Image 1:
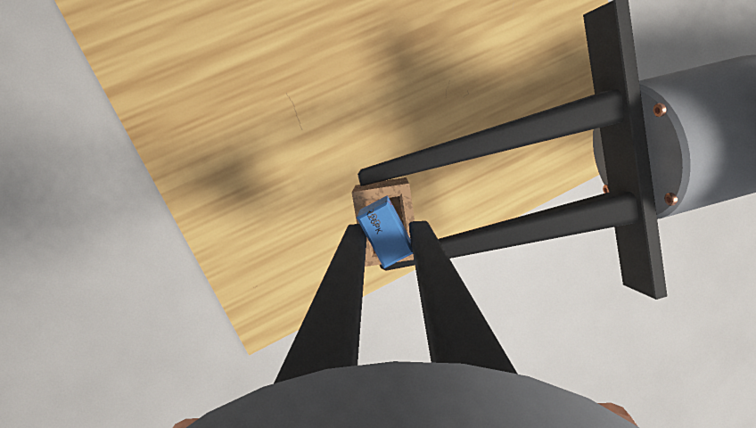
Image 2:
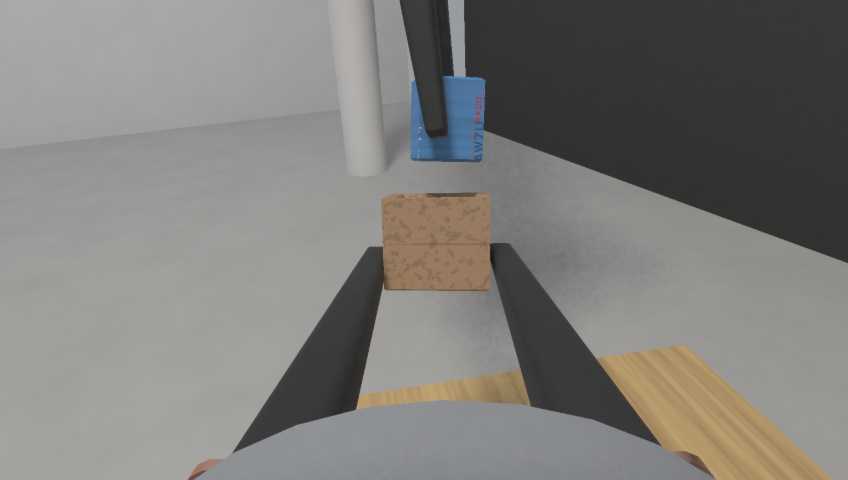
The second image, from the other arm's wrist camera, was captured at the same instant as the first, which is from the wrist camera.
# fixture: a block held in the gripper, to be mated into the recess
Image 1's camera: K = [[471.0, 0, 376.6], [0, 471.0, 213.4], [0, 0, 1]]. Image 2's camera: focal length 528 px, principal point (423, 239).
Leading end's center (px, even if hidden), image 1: (385, 224)
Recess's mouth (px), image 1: (386, 225)
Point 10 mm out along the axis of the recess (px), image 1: (386, 231)
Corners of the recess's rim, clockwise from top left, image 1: (364, 201), (399, 196), (407, 249), (373, 254)
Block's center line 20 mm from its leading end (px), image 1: (385, 234)
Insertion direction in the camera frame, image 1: [0.01, -0.17, 0.99]
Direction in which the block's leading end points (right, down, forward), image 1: [0.02, -0.13, 0.99]
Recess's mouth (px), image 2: (437, 195)
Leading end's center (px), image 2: (445, 161)
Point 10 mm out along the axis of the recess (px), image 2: (437, 158)
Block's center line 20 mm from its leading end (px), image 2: (447, 84)
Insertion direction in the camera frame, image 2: [0.02, 0.99, 0.15]
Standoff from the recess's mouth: 9.0 mm
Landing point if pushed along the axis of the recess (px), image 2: (446, 195)
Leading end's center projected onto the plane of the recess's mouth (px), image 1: (385, 219)
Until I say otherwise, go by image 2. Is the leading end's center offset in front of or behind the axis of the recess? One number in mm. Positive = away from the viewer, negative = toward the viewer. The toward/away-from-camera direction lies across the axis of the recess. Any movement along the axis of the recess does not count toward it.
-0.2
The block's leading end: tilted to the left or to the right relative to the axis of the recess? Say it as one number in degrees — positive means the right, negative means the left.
-2.3
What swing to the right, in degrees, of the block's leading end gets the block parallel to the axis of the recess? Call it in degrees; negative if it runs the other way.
2.3
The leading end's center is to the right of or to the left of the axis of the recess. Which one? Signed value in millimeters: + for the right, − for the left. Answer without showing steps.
2.2
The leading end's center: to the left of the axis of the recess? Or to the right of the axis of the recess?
Right
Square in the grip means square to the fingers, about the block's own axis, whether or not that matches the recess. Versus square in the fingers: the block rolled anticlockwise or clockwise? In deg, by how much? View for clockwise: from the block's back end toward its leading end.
Anticlockwise, 25.1°
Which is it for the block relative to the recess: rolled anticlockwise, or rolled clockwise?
Anticlockwise
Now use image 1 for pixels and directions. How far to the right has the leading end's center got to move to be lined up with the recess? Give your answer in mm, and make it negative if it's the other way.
0.2
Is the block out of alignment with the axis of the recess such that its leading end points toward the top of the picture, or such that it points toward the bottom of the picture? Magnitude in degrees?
Down, 2.3°
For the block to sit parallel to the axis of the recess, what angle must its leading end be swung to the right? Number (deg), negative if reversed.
-0.3
